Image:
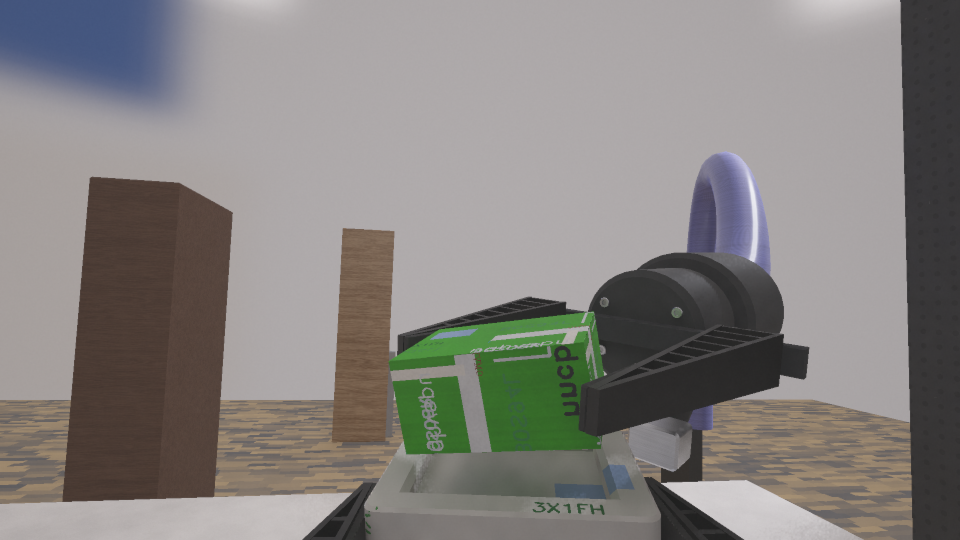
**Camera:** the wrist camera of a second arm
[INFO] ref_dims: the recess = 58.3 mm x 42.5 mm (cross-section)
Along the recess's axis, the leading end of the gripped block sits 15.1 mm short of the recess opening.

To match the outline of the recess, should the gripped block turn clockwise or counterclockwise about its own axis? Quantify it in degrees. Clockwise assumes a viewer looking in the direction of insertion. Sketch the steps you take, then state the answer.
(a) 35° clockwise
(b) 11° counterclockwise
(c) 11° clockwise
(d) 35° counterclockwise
Across its leading end, its midline runs from (432, 426) to (604, 417)
Matched to the recess, that would run from (427, 433) to (603, 410)
So it's rolled about 11° clockwise
Answer: b

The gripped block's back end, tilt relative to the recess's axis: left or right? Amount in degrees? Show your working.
Leading end at (513, 422)
20 mm back along its center line: (502, 359)
If it were straight, that would be at (512, 358)
The difference has a component of 9.5 px left
At about 3.26 px/mm, that's 9.5 / 3.26 = 2.9 mm
Its back end leans asin(2.9 / 20) = 8° that way, so its leading end points right
Answer: left, 8°

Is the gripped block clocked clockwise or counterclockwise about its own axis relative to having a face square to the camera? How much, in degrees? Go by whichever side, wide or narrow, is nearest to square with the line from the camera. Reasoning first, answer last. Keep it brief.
Across its leading end, its midline runs from (432, 426) to (604, 417)
Square to the camera, that would run from (425, 436) to (601, 407)
So it's rolled about 17° clockwise
Answer: clockwise, 17°

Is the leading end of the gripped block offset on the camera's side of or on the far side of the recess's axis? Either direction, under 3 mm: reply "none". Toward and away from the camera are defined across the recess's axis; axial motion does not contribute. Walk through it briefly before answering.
Leading end at (513, 422), recess at (510, 458)
Gap along the axis ≈ 15.1 mm
Pushed straight in, it lands at (514, 469)
Its miss has a component of 11.0 px towards the camera
Scale that way ≈ 1.46 px/mm
Offset = 11.0 / 1.46 = 7.5 mm
Answer: camera's side

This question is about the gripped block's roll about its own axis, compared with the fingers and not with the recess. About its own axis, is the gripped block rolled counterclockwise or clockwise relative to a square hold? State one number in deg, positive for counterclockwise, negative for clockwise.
25
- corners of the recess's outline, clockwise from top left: (435, 430), (592, 433), (611, 495), (407, 488)
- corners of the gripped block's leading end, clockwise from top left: (452, 403), (607, 393), (600, 449), (406, 454)
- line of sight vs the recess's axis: 65°
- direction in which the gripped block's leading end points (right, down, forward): [0.17, 0.98, 0.07]
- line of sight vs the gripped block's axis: 68°
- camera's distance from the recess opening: 17.1 cm
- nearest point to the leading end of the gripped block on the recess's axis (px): (509, 413)
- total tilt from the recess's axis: 8°
